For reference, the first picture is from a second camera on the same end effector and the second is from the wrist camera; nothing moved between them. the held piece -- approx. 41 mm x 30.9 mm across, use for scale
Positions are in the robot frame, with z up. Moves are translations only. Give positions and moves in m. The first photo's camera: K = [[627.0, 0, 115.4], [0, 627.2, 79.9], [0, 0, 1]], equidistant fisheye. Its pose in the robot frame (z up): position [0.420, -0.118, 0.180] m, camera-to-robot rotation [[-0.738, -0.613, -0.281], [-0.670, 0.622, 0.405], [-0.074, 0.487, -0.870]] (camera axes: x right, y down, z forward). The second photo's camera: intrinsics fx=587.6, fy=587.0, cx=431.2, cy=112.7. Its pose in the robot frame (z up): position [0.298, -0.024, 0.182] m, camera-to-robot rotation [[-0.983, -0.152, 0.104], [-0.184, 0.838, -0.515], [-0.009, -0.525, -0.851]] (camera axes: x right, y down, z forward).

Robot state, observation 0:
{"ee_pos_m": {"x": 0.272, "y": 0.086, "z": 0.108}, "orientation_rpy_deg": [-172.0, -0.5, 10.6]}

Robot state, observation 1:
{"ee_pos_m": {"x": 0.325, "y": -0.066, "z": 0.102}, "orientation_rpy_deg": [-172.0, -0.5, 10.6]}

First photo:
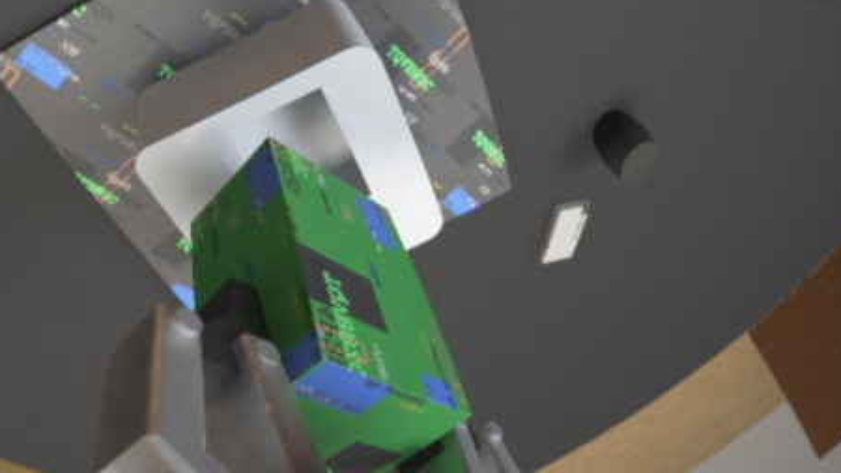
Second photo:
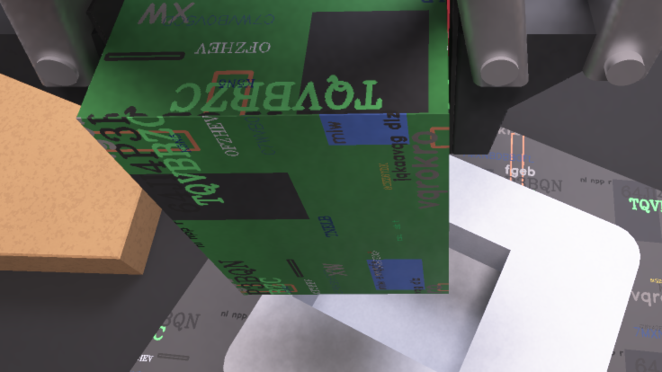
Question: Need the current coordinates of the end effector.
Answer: {"x": 0.325, "y": -0.066, "z": 0.102}
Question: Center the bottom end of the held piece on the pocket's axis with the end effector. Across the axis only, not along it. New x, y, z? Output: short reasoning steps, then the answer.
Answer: Now at {"x": 0.325, "y": -0.066, "z": 0.102}
Move by {"x": -0.010, "y": 0.000, "z": 0.000}
x: 0.325 - 0.010 = 0.315
y: -0.066 + 0.000 = -0.066
z: 0.102 + 0.000 = 0.102
Answer: {"x": 0.315, "y": -0.066, "z": 0.102}
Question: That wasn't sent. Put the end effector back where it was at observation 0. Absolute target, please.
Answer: {"x": 0.272, "y": 0.086, "z": 0.108}
